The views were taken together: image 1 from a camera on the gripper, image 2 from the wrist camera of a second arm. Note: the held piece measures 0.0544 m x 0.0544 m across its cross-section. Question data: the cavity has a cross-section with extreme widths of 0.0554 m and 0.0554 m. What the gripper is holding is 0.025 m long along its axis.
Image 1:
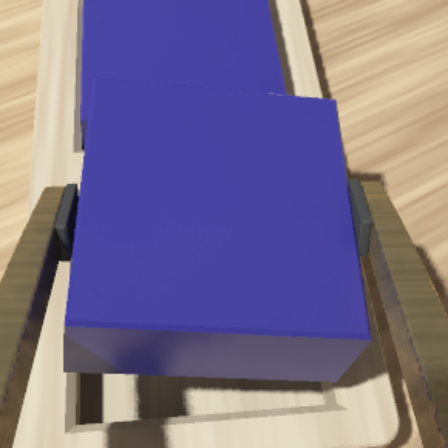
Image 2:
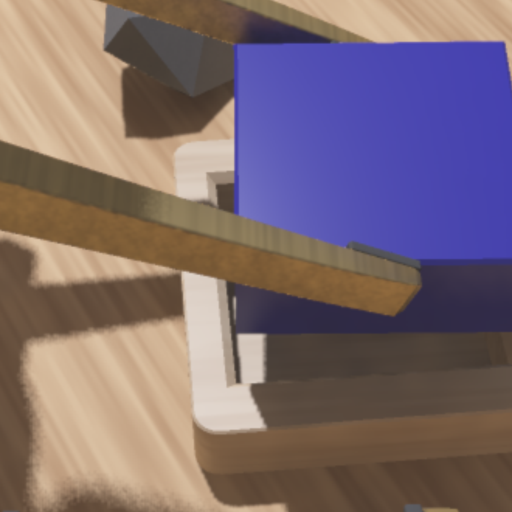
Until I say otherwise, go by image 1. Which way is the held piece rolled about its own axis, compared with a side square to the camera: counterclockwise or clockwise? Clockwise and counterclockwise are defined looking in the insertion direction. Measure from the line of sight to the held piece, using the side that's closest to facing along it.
counterclockwise
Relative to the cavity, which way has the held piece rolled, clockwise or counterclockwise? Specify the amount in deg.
clockwise, 5°
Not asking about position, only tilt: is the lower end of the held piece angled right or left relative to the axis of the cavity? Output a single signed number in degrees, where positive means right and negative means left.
-5
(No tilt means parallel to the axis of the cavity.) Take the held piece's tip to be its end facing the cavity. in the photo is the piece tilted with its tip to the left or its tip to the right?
left
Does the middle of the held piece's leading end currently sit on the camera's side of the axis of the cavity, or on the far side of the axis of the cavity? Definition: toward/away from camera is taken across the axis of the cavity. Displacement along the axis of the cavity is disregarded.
far side
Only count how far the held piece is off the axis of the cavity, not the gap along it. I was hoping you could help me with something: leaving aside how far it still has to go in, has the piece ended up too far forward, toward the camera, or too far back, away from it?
back
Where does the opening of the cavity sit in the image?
(198, 285)
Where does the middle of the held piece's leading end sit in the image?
(201, 251)
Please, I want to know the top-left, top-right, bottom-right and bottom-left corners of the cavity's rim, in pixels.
(80, 188), (295, 177), (338, 400), (74, 422)
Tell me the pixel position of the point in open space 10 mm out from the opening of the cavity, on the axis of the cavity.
(200, 266)
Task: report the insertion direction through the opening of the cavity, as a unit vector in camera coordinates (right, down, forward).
[-0.07, 0.65, 0.76]
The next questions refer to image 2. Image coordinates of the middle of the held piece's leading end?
(368, 222)
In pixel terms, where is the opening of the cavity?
(353, 262)
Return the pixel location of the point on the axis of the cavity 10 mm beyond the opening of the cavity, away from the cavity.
(357, 231)
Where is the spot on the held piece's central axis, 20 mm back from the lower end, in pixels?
(376, 160)
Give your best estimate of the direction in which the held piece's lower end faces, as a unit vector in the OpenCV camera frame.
[0.02, 0.54, 0.84]
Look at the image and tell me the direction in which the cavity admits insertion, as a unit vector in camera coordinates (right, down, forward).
[0.02, 0.61, 0.79]
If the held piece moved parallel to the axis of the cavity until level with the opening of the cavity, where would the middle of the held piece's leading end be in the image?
(363, 263)
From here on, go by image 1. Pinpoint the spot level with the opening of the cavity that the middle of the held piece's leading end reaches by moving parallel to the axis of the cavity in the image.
(198, 277)
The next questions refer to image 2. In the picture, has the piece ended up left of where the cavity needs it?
No
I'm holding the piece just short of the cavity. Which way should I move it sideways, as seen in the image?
Left.
